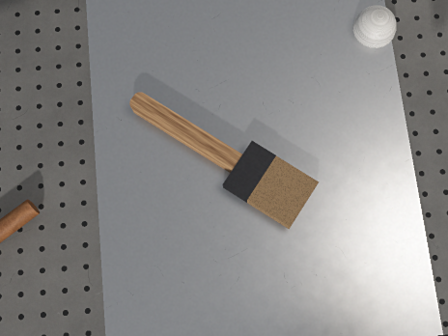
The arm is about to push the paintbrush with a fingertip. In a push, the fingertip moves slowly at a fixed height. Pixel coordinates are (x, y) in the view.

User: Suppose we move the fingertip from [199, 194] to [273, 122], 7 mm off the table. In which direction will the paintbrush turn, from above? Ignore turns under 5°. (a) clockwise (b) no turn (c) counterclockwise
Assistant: a
